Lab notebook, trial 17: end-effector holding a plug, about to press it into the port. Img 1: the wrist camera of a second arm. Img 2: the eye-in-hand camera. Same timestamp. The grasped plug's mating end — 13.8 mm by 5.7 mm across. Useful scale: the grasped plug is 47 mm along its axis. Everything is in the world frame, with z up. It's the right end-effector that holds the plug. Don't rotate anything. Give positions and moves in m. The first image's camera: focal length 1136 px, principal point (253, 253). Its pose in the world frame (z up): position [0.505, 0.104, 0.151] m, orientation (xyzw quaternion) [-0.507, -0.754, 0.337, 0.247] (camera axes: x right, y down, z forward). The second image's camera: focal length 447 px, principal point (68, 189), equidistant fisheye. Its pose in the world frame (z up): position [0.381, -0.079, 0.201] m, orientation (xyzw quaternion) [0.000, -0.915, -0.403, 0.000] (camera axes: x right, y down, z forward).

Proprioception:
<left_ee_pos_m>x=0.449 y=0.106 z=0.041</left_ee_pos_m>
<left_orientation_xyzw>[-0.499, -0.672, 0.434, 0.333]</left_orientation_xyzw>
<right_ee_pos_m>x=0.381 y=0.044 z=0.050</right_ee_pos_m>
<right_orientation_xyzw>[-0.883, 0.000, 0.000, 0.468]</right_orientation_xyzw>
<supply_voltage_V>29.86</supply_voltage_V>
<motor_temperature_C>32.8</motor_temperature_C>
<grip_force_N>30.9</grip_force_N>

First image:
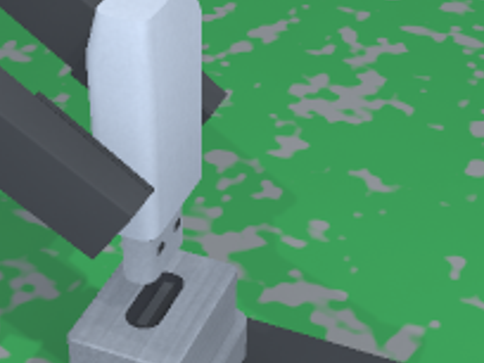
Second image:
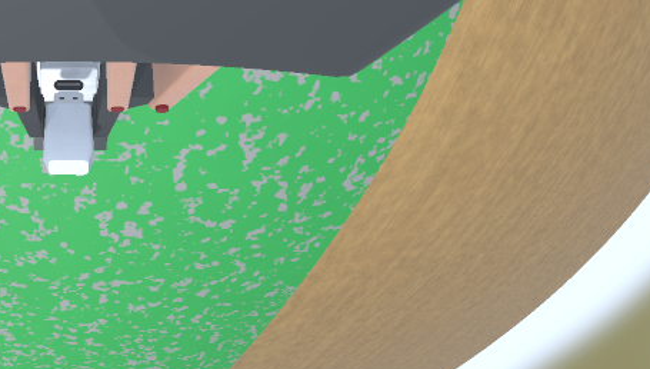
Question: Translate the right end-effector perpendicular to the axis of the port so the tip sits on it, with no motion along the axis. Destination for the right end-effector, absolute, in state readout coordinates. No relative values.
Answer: x=0.381 y=0.044 z=0.050
